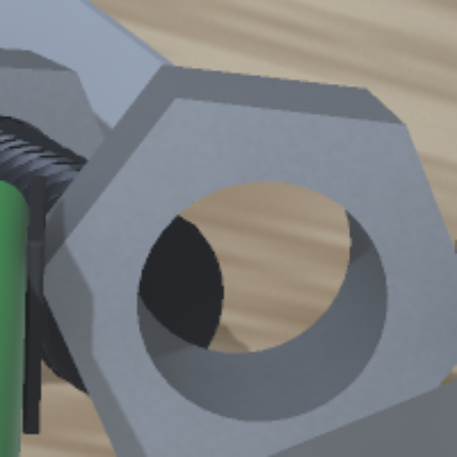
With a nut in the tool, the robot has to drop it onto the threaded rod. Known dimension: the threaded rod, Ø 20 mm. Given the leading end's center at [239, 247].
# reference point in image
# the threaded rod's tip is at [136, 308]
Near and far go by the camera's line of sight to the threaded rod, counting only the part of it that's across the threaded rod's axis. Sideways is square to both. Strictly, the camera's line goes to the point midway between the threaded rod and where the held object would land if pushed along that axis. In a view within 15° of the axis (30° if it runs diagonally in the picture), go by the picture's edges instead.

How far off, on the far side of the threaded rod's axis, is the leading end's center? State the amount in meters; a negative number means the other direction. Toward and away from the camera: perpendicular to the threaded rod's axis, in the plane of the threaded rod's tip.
0.0010
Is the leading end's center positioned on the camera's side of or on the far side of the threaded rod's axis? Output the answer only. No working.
Far side
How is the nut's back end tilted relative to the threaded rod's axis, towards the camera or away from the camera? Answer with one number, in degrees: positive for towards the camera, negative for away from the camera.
18
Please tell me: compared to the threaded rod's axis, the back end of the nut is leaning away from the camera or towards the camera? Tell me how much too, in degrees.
Towards, 18 deg
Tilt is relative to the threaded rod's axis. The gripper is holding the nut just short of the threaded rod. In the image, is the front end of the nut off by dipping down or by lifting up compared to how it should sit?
up
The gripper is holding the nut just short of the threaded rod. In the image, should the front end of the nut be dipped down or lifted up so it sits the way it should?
down
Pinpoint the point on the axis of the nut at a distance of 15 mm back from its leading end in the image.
[259, 296]
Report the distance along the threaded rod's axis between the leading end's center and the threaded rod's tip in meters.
0.0079 m
